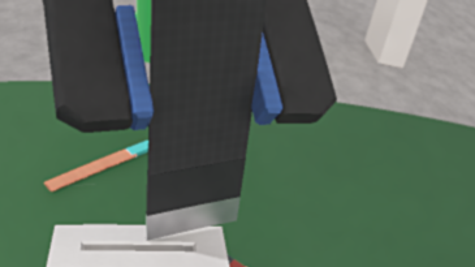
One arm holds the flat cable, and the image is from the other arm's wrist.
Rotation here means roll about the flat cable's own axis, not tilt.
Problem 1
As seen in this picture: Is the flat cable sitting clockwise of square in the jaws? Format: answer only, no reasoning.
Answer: no
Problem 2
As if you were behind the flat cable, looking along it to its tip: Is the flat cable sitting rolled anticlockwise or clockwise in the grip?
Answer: anticlockwise
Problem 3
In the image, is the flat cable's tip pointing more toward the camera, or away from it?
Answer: away
